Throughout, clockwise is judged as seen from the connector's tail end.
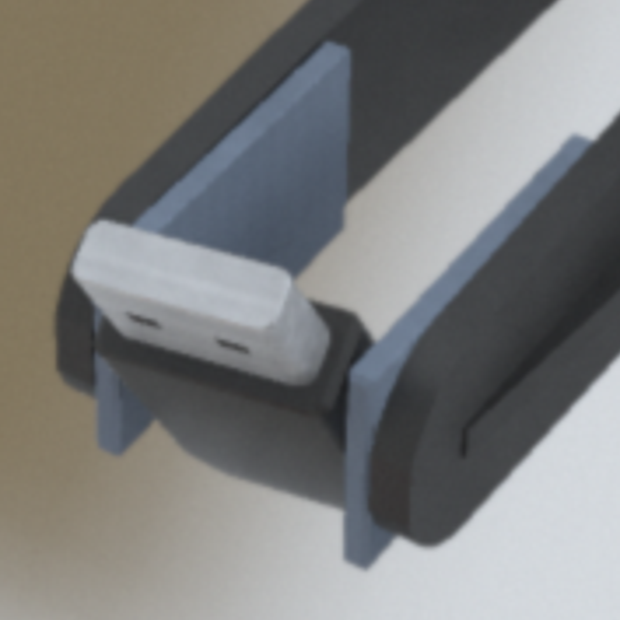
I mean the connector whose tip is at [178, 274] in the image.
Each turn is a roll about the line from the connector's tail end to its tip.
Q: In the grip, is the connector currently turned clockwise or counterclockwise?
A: clockwise
